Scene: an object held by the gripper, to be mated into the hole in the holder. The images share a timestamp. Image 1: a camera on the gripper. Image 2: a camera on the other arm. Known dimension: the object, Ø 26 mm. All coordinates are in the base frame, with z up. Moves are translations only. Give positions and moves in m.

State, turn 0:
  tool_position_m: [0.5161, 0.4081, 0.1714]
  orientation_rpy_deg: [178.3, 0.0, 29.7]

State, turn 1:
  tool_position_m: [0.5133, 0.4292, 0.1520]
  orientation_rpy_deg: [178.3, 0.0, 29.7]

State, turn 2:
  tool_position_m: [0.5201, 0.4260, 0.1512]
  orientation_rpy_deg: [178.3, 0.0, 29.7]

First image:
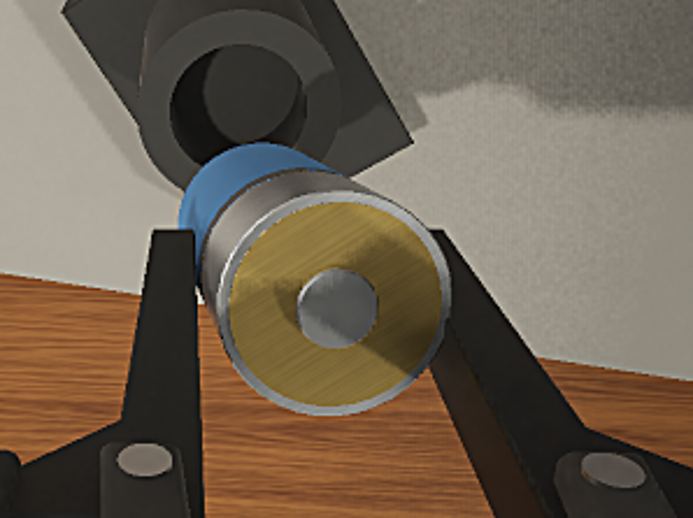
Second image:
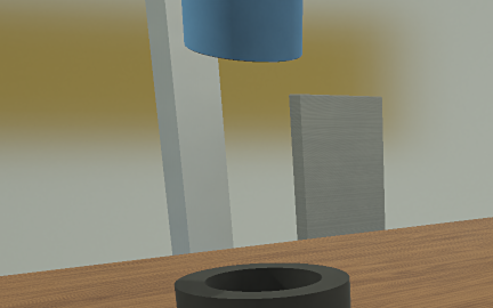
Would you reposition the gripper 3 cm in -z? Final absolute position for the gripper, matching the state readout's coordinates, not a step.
[0.5201, 0.4260, 0.1212]
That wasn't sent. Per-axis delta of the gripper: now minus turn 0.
[0.0040, 0.0179, -0.0202]
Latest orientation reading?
[178.3, 0.0, 29.7]
